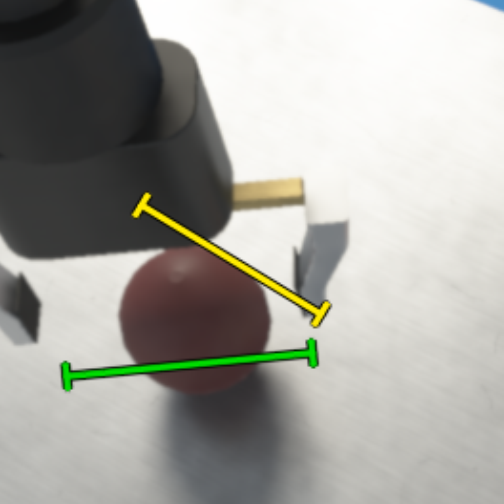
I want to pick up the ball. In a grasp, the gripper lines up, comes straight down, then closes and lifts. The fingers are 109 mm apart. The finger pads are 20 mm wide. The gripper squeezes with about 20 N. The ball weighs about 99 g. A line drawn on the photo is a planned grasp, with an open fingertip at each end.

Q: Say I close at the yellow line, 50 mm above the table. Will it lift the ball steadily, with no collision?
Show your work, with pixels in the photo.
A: Open fingertips: (141, 205) and (320, 314)
Way in: clear.
The fingers overlap it by 12 mm from their tips.
They meet a corner or a slope.
That's too steep for friction to hold.
Answer: No
